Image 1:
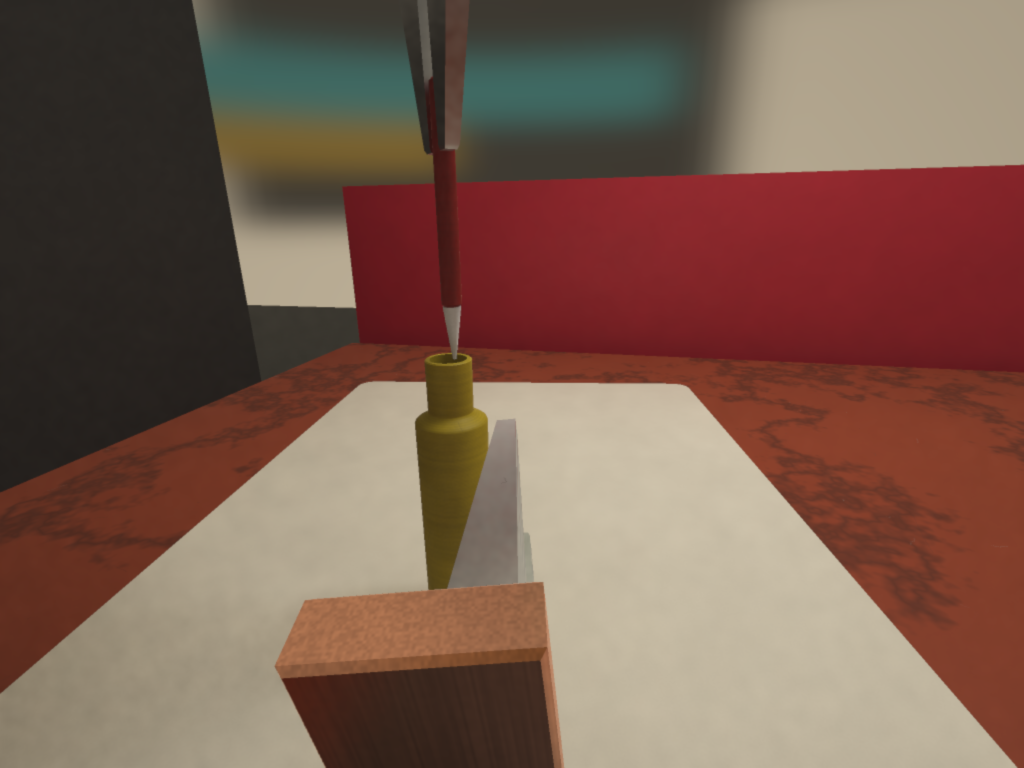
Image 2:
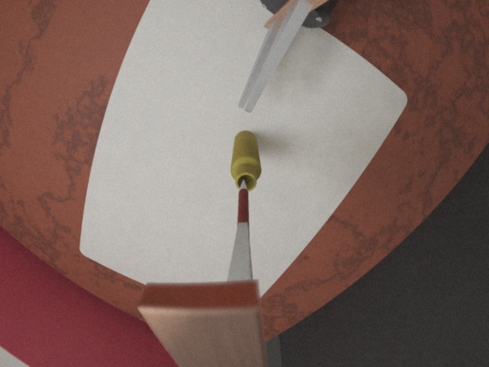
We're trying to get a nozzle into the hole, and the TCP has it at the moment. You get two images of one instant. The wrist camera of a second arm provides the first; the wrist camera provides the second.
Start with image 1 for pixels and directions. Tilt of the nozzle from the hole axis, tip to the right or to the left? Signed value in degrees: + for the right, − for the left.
0

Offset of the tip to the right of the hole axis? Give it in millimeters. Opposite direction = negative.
2

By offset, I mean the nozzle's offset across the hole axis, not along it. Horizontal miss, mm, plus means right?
2 mm
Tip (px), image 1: (454, 358)
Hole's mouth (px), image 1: (448, 358)
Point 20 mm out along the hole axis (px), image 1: (445, 305)
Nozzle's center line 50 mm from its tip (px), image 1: (447, 216)
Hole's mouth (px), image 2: (246, 182)
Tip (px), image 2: (243, 180)
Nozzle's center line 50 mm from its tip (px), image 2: (243, 214)
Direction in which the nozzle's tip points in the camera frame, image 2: [0.00, -0.45, 0.89]
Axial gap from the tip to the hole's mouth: 0 mm
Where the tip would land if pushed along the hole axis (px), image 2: (243, 180)
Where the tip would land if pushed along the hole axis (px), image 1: (454, 359)

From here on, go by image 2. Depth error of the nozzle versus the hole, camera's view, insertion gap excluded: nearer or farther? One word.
nearer

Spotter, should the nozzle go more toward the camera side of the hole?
No
